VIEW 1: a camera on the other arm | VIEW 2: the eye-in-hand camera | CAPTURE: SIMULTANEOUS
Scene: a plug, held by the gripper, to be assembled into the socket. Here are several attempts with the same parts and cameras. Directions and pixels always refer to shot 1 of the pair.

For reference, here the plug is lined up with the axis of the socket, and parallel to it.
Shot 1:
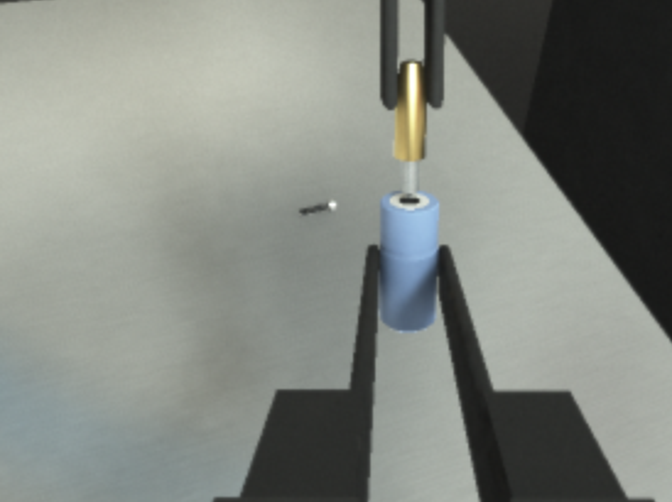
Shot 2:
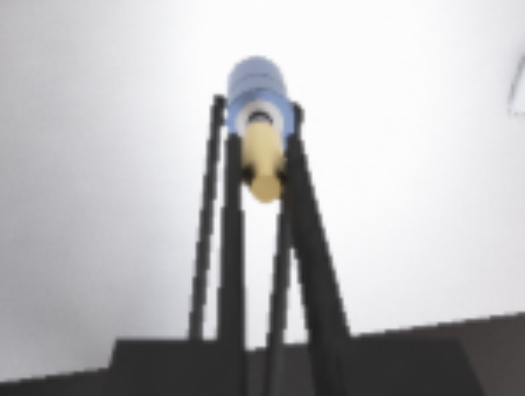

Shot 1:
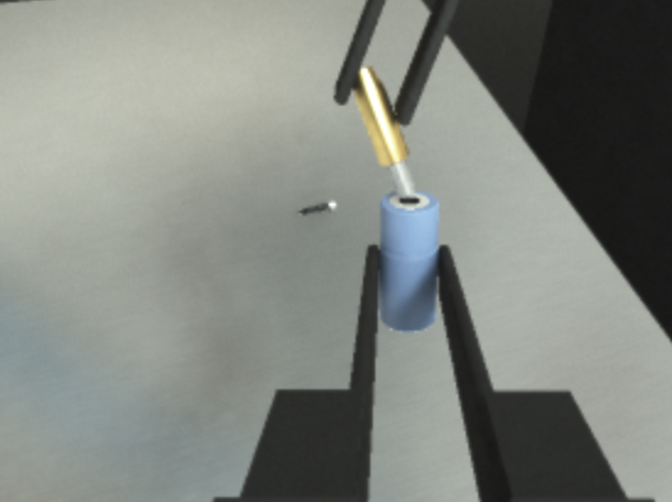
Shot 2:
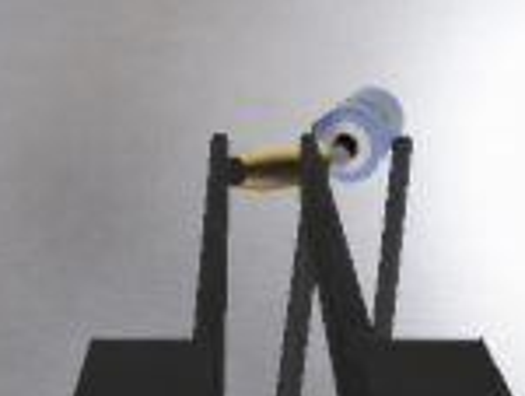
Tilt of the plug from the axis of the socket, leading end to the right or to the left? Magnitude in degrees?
21° right
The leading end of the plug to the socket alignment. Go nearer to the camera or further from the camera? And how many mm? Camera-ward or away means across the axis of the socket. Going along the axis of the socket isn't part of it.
2.0 mm further
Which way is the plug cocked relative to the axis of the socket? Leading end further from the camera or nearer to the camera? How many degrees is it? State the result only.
4° nearer
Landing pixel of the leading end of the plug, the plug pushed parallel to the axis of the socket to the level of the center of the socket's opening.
(408, 203)
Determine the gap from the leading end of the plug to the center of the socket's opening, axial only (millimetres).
2.6

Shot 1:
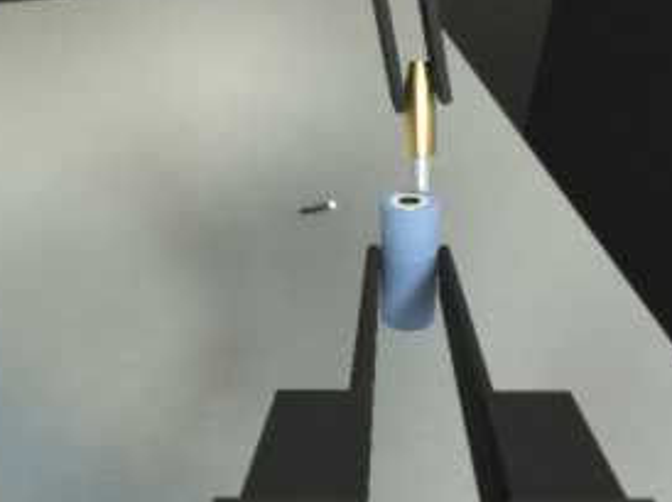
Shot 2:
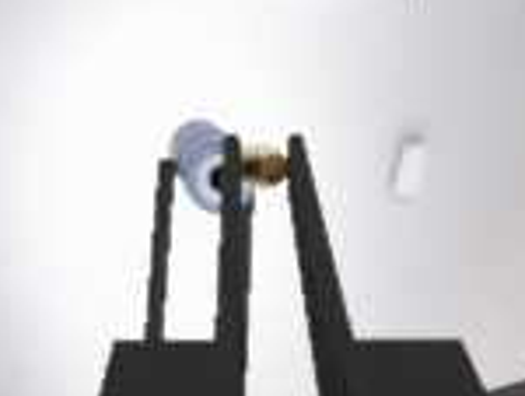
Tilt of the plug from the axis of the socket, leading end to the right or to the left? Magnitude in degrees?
2° right
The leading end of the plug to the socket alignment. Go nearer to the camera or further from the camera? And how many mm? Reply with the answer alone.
4.1 mm nearer
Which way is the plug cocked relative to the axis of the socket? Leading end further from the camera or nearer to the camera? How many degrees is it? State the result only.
10° nearer
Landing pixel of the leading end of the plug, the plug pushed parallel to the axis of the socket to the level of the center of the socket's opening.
(420, 195)
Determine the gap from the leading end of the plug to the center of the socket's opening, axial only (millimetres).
1.5
